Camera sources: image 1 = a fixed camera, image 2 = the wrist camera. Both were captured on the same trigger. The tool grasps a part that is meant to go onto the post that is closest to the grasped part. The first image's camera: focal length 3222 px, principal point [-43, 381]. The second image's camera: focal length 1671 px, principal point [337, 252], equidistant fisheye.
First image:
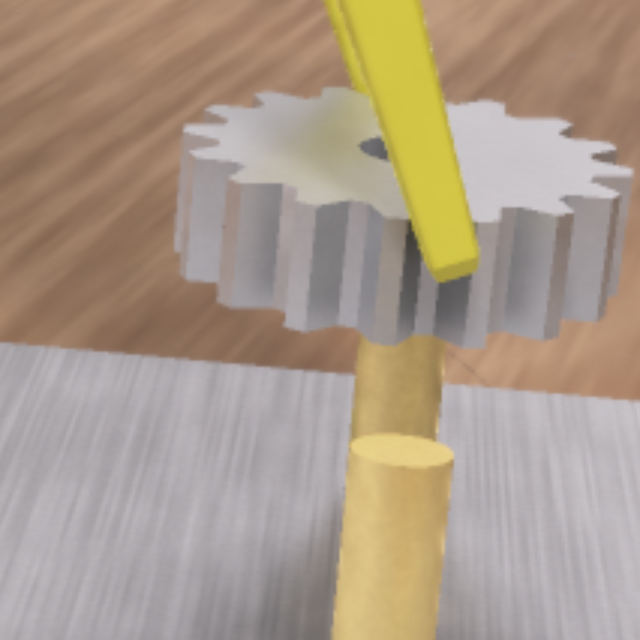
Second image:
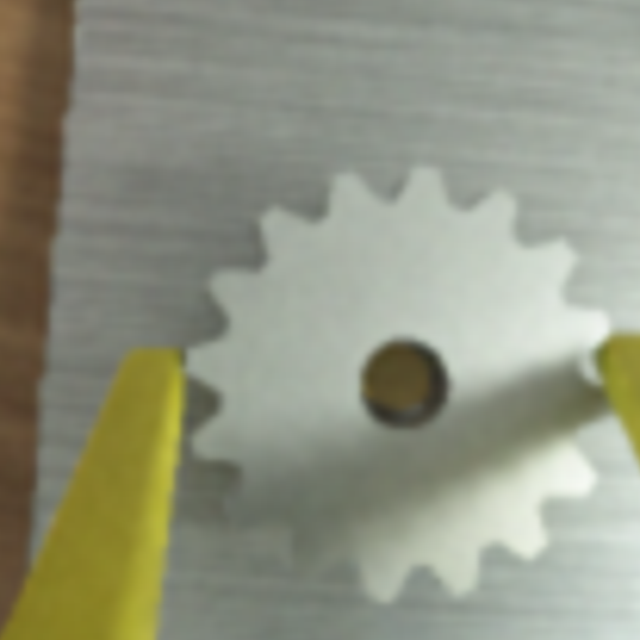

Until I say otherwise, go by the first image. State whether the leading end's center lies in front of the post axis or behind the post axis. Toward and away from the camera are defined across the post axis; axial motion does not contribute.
Behind
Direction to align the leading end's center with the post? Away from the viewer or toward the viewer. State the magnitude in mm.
Toward, 1.5 mm
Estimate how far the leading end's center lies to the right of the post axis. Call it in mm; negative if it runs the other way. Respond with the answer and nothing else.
-1.7
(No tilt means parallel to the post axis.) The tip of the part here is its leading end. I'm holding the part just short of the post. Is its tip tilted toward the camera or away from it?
Away from the camera.
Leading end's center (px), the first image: [393, 270]
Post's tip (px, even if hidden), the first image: [407, 293]
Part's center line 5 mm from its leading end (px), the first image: [398, 224]
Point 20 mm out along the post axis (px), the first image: [426, 104]
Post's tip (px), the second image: [401, 368]
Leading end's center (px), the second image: [387, 382]
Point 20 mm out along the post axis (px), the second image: [414, 370]
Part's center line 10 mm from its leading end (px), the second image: [400, 383]
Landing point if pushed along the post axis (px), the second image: [386, 382]
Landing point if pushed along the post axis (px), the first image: [391, 288]
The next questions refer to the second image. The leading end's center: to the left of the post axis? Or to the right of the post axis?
Left
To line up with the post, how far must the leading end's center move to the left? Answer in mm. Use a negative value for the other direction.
-1.7
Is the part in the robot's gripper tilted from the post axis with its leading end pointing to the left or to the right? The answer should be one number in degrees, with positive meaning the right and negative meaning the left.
-5
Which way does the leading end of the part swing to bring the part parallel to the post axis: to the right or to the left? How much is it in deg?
Right, 5 deg
